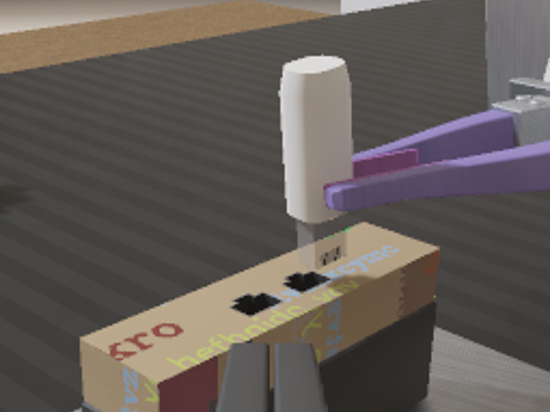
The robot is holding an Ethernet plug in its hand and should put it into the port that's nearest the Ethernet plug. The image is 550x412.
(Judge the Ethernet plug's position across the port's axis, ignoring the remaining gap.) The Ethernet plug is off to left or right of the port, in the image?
Right

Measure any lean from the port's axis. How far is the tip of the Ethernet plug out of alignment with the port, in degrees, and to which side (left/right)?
4.6 degrees, right

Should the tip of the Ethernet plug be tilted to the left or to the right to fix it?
The tip should be tilted to the left.

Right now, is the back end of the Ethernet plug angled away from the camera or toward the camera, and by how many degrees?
Toward the camera, 4.0 degrees

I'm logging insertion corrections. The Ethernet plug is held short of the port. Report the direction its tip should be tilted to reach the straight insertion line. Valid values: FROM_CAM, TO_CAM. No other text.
TO_CAM

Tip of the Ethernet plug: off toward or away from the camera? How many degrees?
Away, 4.0°
